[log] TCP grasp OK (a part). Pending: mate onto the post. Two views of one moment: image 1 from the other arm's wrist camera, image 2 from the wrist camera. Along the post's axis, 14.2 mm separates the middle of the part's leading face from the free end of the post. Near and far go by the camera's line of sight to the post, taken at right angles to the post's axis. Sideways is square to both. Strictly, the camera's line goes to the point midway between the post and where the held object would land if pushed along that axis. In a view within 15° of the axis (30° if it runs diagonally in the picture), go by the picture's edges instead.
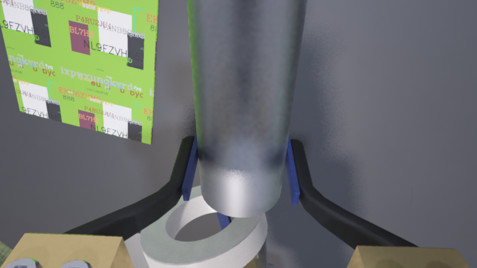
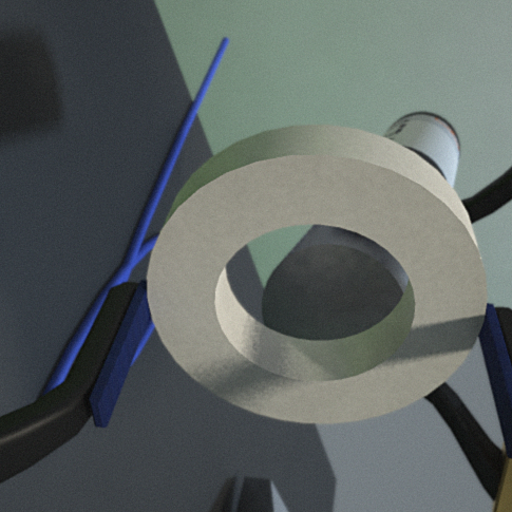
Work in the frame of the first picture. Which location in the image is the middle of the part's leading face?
[201, 214]

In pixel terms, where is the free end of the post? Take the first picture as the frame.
[240, 186]

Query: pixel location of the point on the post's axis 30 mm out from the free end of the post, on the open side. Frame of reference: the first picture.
[238, 247]

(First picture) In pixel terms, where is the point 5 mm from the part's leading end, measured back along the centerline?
[205, 227]

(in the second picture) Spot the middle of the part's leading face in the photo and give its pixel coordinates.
[316, 271]

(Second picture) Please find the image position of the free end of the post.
[333, 316]

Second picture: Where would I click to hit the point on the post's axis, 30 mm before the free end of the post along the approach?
[279, 416]

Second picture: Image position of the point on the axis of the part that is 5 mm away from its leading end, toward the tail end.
[315, 294]

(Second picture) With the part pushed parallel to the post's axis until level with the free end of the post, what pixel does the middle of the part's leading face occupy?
[338, 240]

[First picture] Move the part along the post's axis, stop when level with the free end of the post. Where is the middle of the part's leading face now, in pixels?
[199, 183]

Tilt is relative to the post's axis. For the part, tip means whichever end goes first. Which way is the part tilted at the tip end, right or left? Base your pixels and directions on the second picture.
Left

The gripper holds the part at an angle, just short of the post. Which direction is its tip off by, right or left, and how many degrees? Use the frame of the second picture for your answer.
Left, 16.8 degrees

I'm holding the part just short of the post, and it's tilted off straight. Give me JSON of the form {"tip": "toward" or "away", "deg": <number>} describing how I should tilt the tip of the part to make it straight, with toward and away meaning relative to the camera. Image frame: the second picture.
{"tip": "away", "deg": 8.7}

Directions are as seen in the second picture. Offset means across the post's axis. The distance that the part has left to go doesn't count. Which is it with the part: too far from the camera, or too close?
Too close to the camera, 11.5 mm.

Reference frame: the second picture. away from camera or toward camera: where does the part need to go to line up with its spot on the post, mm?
away from camera, 11.5 mm
